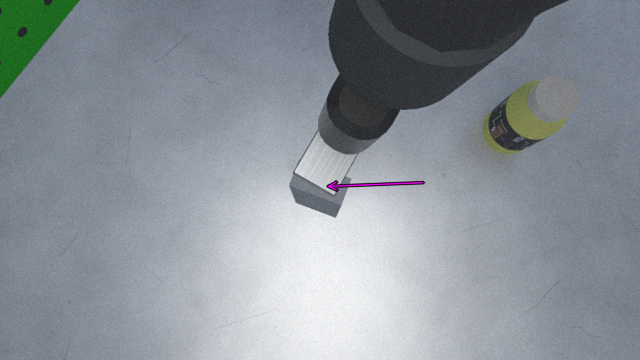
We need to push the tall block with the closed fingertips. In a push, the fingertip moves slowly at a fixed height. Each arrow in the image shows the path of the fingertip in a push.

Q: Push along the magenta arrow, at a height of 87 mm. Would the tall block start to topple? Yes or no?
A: Yes
